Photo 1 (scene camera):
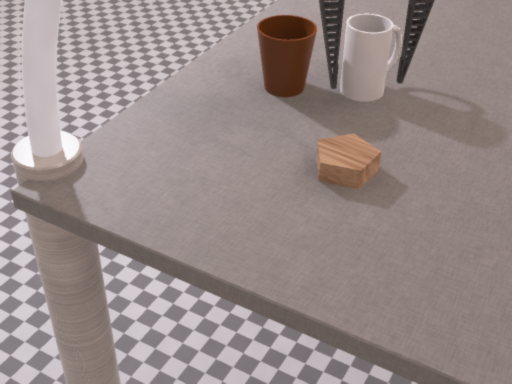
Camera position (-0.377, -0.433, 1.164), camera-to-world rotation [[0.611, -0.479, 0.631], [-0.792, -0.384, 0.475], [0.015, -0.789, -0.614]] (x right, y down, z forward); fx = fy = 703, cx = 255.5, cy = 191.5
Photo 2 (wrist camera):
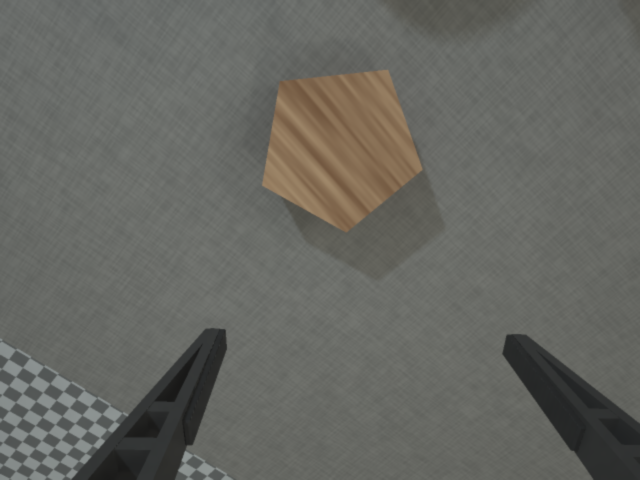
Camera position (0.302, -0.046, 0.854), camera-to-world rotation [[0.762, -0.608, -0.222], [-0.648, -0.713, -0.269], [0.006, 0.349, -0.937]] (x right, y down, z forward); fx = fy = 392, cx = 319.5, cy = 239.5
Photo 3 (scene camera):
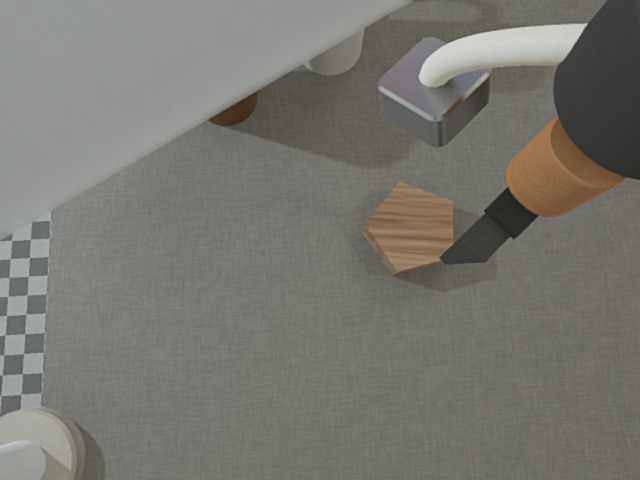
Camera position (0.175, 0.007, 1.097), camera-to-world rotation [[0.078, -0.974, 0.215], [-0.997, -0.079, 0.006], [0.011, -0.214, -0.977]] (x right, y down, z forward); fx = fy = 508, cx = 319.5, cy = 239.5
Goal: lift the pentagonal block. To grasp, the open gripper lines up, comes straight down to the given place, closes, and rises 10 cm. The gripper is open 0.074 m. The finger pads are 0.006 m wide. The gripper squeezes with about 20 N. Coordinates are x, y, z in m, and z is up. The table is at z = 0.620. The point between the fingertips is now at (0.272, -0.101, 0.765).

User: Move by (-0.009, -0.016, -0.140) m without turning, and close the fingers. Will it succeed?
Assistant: No

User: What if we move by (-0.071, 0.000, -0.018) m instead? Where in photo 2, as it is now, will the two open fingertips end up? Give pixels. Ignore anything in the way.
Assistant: (93, 420) and (305, 424)

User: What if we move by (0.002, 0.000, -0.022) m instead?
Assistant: (246, 294) and (478, 299)
